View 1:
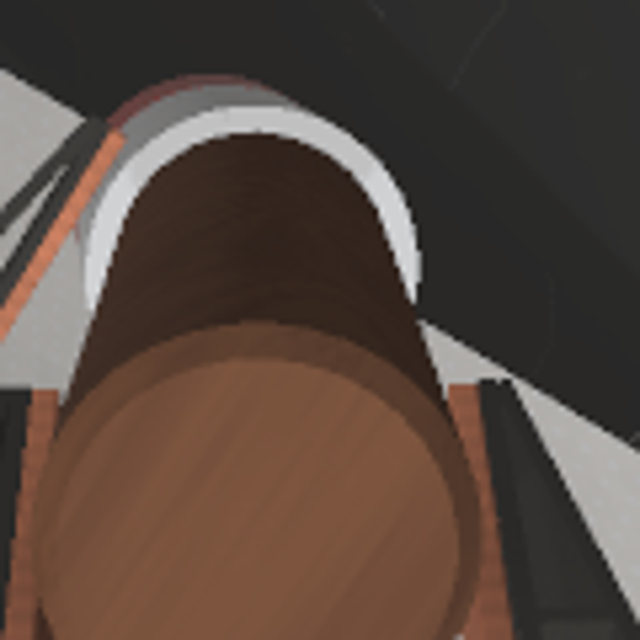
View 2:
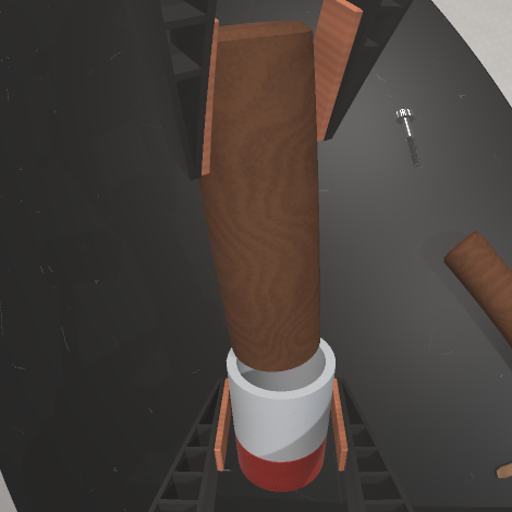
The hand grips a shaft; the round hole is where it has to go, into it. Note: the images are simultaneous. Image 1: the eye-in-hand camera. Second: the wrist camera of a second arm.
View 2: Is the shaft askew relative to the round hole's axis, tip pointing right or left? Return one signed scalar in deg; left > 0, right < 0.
-4

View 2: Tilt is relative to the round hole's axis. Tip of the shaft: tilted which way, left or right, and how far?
4° to the right

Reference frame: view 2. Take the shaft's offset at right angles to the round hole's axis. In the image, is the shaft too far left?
Yes

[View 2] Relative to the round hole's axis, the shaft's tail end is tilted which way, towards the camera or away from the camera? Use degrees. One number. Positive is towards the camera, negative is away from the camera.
5

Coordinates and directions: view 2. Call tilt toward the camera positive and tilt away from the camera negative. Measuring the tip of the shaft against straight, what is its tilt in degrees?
-5°

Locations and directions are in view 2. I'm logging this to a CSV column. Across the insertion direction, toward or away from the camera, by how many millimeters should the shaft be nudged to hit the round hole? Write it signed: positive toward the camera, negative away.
1.3
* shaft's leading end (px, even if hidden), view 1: (252, 265)
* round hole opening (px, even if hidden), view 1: (253, 272)
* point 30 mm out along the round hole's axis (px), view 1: (284, 316)
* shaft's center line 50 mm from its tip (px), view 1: (254, 367)
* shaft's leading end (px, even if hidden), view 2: (276, 342)
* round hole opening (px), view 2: (281, 359)
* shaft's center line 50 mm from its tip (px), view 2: (262, 218)
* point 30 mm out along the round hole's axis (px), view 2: (281, 290)
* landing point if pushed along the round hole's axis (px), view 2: (276, 357)
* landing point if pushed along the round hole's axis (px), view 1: (246, 256)

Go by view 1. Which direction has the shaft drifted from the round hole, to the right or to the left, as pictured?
It has drifted to the left.

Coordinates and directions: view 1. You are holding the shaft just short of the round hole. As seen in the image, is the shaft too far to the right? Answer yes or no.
No
